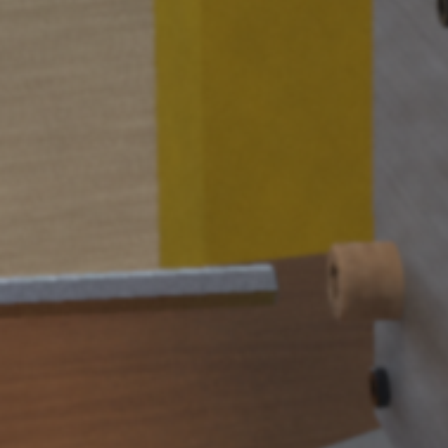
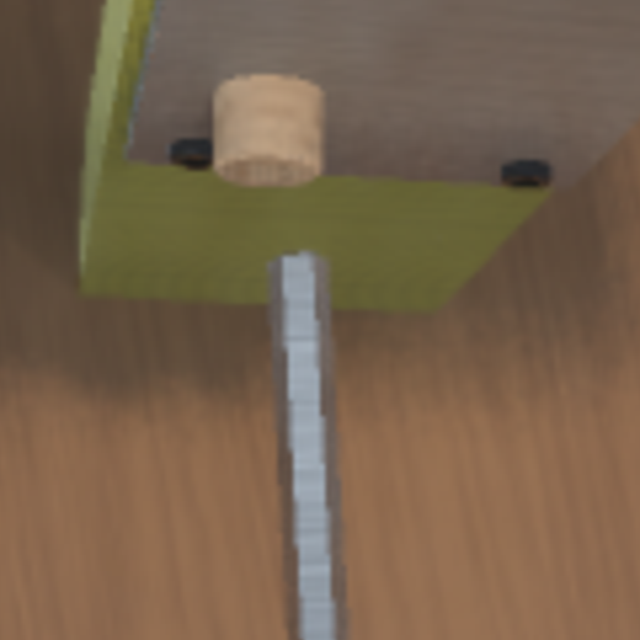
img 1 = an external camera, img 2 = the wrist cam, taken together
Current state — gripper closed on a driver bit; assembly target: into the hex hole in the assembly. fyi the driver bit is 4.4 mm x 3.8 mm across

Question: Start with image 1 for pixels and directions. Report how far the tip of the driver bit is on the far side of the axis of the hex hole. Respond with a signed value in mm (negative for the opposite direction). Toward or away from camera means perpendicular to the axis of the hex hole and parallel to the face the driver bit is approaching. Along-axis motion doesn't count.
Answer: -2.5
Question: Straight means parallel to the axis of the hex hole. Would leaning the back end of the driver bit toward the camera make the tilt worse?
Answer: Yes
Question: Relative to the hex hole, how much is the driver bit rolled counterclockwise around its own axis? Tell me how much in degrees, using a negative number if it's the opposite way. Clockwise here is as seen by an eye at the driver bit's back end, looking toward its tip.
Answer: +9.6
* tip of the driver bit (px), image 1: (274, 284)
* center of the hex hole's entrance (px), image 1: (334, 283)
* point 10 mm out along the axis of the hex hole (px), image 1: (239, 288)
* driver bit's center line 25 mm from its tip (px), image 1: (37, 296)
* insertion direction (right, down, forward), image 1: [1.00, -0.05, -0.05]
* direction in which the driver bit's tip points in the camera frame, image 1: [1.00, -0.05, 0.02]
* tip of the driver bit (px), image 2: (297, 258)
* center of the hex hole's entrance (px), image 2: (267, 173)
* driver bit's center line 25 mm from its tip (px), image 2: (316, 596)
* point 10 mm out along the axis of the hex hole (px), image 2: (264, 302)
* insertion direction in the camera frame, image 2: [0.00, -0.95, 0.31]
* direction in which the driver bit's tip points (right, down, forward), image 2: [-0.07, -0.95, 0.31]
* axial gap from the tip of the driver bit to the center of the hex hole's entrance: 6.8 mm
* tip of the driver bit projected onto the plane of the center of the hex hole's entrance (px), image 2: (298, 170)
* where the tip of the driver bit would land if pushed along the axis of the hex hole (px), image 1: (339, 281)
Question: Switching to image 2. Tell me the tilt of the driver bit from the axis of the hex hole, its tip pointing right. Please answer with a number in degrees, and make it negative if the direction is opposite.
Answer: -3.6
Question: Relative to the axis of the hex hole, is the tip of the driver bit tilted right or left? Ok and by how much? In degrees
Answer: left, 3.6°
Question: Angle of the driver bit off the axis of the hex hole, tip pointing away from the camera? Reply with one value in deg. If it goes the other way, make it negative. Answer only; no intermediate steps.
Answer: +0.8
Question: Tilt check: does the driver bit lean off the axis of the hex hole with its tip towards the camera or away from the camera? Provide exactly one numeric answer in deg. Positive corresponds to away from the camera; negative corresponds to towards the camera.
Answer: +0.8
